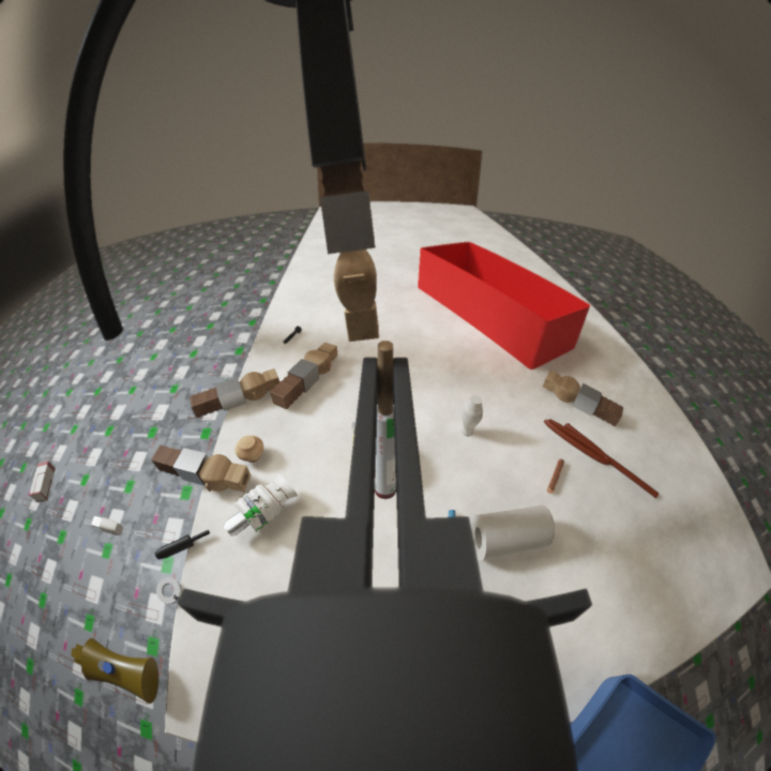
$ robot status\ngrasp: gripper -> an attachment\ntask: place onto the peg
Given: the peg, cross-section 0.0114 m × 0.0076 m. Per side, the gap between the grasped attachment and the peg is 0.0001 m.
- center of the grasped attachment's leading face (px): (364, 334)
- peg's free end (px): (385, 343)
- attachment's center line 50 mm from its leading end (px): (350, 232)
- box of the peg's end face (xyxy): [379, 340, 391, 347]
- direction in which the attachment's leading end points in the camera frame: [0.11, 0.89, 0.44]
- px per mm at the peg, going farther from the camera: 0.8
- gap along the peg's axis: 0.0020 m
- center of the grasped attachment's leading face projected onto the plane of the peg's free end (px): (364, 338)

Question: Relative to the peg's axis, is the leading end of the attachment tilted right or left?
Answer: right

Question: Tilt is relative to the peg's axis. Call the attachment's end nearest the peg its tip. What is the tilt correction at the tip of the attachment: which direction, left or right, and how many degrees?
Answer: Left, 6°

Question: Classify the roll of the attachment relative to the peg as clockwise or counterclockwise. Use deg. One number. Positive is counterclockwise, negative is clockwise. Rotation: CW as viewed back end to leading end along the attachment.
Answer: +1

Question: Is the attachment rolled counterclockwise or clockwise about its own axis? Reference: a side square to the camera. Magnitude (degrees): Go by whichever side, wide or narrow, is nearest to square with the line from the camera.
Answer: clockwise, 4°

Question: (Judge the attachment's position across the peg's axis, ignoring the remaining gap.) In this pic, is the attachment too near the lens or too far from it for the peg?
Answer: Too far

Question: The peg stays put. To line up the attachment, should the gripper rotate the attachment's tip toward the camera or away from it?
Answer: Rotate the tip 3° away from the camera.

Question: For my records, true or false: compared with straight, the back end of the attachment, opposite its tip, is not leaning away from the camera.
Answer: False

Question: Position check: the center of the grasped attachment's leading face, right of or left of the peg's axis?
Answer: left

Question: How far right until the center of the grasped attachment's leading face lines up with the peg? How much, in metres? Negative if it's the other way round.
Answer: +0.0100
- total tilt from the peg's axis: 7°
